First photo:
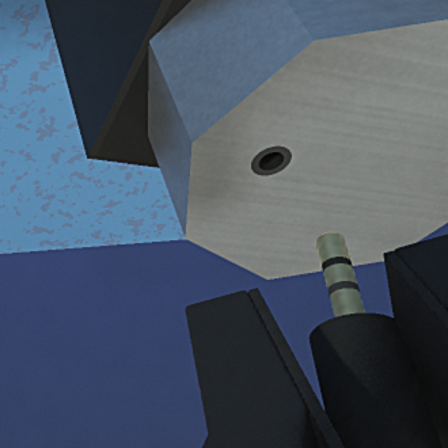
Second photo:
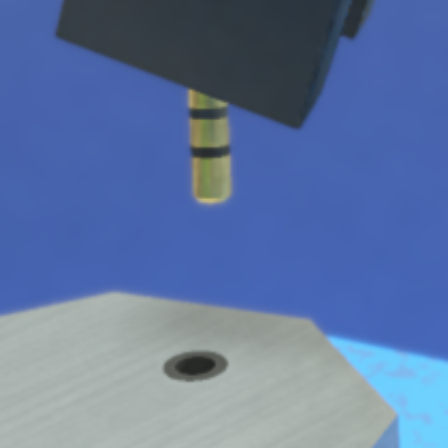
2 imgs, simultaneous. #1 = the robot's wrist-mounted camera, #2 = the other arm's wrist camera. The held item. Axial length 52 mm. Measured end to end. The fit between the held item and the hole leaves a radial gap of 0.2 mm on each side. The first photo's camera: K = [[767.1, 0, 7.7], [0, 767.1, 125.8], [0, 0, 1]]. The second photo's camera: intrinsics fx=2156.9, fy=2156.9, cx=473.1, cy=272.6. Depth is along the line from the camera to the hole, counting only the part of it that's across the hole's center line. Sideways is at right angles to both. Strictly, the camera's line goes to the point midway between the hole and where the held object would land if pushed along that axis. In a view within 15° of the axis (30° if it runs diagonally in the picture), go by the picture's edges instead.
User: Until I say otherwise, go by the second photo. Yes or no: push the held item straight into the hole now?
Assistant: No. Swing the held item's tail end 2 degrees to the left and 11 degrees toward the viewer, pivoting on its tip. Move the held item 2.9 mm to the left and 2.2 mm away from the viewer. Then guide it straight in.
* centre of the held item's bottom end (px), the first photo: (329, 237)
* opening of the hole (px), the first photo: (271, 161)
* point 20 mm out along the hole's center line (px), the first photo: (326, 268)
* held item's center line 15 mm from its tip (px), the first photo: (357, 343)
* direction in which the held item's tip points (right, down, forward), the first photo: [0.07, -0.72, 0.69]
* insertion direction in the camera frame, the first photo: [-0.11, -0.67, 0.74]
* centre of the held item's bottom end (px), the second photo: (212, 200)
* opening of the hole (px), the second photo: (195, 366)
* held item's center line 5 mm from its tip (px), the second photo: (210, 146)
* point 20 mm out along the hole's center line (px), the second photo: (177, 171)
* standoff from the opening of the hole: 17.8 mm
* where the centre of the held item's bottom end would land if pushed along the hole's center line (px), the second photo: (226, 374)
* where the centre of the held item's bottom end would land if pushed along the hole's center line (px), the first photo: (278, 143)

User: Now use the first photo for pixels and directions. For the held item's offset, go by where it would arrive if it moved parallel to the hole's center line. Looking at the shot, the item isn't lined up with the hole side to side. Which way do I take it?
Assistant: Left
